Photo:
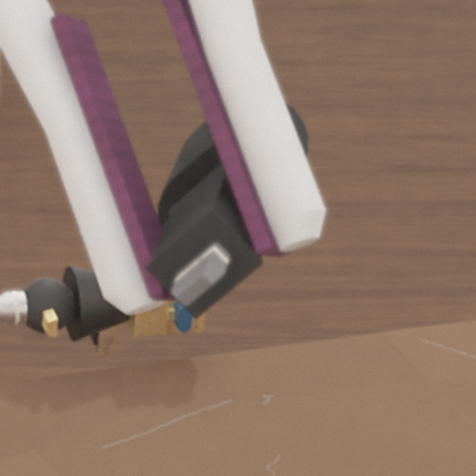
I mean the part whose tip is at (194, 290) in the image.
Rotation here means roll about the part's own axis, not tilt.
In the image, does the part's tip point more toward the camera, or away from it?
Toward
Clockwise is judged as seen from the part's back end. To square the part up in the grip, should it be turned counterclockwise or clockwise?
Counterclockwise
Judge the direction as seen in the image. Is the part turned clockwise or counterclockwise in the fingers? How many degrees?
17° counterclockwise
